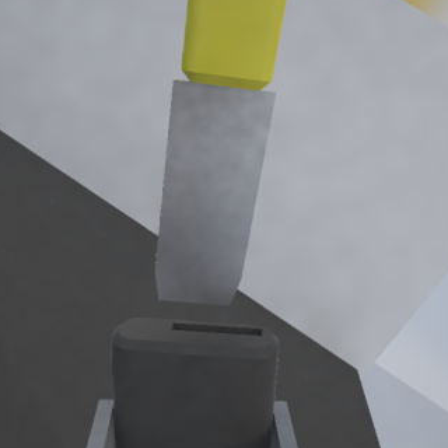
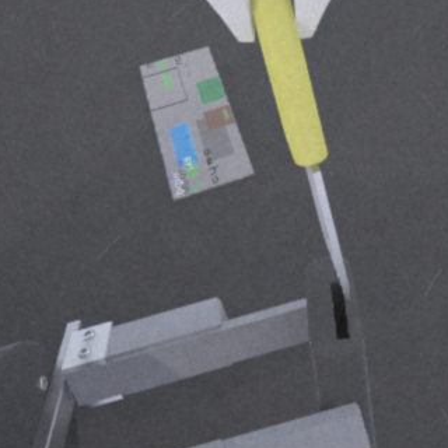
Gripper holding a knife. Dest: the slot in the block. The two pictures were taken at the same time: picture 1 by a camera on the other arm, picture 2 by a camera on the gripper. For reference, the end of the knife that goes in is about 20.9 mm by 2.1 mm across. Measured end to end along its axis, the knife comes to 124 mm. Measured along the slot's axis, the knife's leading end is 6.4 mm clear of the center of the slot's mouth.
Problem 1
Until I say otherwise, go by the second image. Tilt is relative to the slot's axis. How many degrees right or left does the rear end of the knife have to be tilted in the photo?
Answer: 5.3° right.
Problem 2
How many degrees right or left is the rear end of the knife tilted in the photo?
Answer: 5.3° left.
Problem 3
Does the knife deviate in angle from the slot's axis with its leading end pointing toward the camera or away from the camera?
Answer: Away
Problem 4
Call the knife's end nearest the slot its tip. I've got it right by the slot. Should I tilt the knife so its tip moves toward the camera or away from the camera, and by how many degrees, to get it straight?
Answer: Tip toward the camera, 6.4°
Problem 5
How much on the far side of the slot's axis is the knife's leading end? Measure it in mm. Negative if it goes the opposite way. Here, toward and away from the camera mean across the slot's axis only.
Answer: 6.0
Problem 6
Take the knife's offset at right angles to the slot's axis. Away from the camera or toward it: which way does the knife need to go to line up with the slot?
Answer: toward
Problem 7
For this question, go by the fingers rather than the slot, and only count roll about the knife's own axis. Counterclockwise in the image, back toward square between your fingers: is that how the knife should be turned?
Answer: No
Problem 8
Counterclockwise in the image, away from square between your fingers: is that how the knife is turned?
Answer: Yes
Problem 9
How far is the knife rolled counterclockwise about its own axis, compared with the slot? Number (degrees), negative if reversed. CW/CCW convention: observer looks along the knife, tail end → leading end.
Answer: 9.2
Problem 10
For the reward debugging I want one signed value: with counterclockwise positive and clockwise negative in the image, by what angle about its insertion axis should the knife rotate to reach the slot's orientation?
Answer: -9.2°
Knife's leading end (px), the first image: [194, 301]
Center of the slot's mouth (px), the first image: [217, 329]
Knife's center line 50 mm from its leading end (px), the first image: [224, 88]
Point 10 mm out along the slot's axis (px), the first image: [218, 292]
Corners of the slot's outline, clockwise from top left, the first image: [173, 322], [262, 328], [263, 336], [170, 329]
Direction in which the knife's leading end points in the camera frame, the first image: [-0.12, 0.89, 0.44]
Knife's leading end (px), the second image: [340, 277]
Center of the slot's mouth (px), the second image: [339, 308]
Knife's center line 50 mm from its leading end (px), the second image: [307, 151]
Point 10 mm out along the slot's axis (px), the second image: [336, 282]
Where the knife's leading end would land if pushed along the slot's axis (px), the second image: [342, 293]
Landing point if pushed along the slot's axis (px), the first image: [193, 324]
